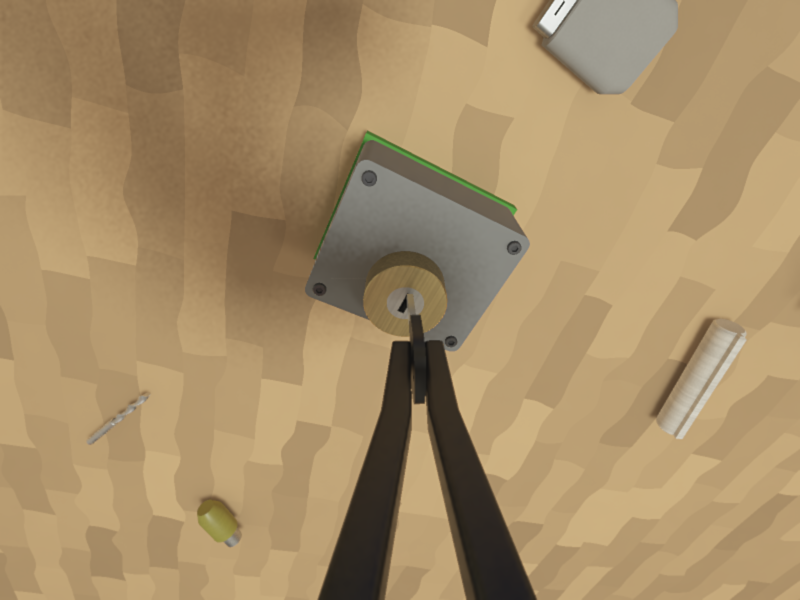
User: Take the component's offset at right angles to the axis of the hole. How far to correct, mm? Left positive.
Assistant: 2 mm

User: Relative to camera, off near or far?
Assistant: Near

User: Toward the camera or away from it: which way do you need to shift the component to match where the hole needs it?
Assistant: Away

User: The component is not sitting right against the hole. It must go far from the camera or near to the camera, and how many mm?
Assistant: Far from the camera, by 3 mm.

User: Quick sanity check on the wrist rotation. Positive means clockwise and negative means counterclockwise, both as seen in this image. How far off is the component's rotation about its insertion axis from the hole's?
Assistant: -26.5°

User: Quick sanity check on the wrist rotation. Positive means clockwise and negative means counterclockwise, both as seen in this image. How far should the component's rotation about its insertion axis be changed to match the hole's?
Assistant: 26.5°

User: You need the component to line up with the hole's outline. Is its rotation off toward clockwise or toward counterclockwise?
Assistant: It's off toward counterclockwise.

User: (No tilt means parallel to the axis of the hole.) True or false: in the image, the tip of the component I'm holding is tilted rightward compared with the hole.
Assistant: False
